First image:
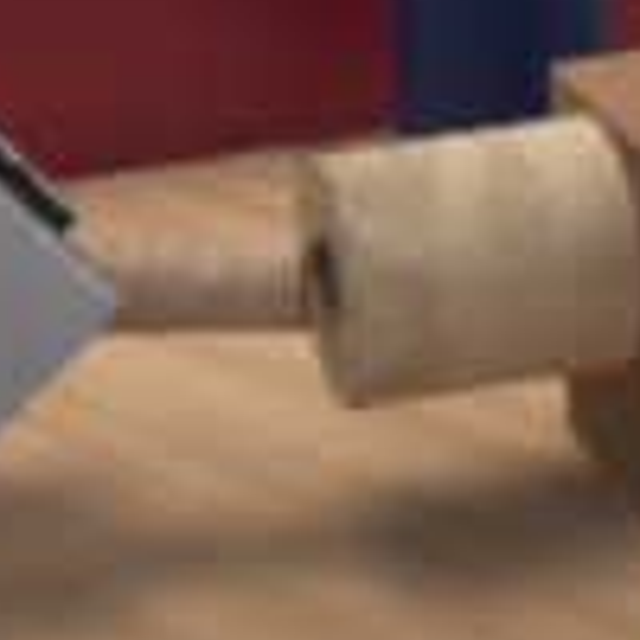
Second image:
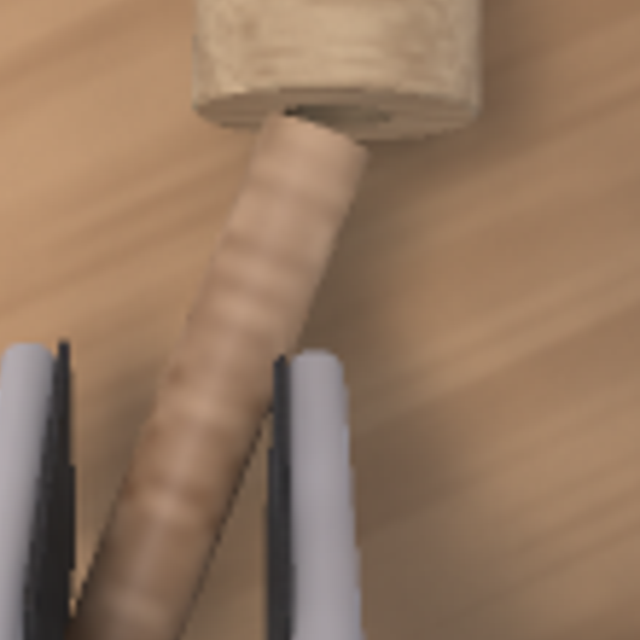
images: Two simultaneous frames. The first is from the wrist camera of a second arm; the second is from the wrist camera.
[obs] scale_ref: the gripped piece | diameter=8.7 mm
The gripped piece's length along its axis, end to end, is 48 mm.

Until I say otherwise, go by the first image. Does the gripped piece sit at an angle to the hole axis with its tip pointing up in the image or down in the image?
down
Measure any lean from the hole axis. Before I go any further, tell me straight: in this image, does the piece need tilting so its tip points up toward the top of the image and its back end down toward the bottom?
Yes
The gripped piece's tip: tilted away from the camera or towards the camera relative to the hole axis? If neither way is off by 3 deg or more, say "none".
towards
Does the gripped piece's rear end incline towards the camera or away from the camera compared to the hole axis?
away
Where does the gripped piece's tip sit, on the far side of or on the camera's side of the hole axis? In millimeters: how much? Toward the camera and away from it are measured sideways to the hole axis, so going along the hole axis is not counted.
1 mm to the far side
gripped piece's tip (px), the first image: x=306, y=282
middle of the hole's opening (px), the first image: x=328, y=284
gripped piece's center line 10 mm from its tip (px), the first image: x=195, y=285
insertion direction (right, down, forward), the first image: [0.98, -0.14, 0.15]
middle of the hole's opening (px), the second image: x=335, y=115
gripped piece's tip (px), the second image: x=318, y=135
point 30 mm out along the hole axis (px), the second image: x=326, y=496
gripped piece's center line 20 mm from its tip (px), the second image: x=225, y=371
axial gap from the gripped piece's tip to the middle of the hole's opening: 2 mm
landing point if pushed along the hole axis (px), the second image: x=318, y=115
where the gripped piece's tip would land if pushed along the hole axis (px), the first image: x=324, y=280
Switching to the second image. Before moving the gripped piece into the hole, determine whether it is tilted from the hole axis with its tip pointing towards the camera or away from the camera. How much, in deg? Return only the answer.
1 deg away
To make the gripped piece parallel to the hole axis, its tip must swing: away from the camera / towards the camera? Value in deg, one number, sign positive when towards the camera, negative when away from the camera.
1
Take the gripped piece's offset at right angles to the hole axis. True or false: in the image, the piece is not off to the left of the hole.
False
